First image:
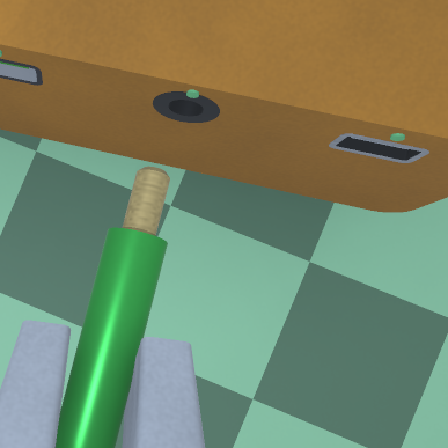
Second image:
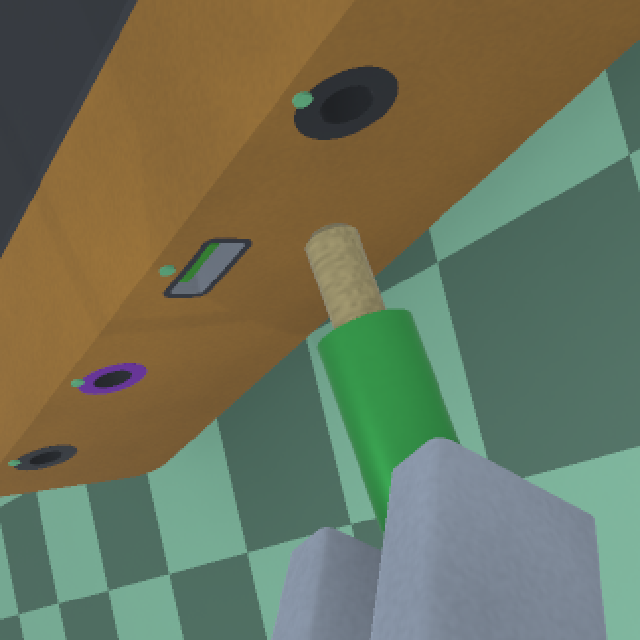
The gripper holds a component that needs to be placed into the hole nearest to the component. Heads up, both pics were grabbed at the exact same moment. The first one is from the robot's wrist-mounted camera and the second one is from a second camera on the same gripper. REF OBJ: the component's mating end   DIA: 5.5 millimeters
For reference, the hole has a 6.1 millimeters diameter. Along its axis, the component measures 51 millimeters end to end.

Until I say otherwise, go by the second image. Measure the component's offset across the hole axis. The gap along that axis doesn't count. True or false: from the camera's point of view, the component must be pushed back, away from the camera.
True
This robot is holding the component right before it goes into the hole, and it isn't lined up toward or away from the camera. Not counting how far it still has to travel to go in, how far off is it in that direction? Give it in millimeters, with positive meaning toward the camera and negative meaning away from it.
+2.2 mm
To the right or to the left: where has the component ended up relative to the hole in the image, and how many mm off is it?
To the left, 6.4 mm
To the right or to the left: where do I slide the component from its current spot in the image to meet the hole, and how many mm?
To the right, 6.4 mm
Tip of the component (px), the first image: (154, 170)
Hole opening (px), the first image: (185, 107)
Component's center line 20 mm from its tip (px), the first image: (123, 291)
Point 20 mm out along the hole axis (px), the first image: (159, 220)
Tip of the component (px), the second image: (328, 233)
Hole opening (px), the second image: (346, 104)
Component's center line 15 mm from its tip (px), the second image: (378, 369)
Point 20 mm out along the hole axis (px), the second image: (412, 272)
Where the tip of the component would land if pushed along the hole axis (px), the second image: (285, 117)
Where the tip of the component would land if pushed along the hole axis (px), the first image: (174, 88)
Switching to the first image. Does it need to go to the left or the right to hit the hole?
right
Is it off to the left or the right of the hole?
left
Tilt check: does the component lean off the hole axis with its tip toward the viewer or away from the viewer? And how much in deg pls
0.4 degrees toward
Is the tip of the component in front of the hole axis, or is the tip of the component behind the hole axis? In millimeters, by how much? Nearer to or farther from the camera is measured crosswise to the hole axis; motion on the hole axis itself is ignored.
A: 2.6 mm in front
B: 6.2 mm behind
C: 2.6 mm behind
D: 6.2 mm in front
D
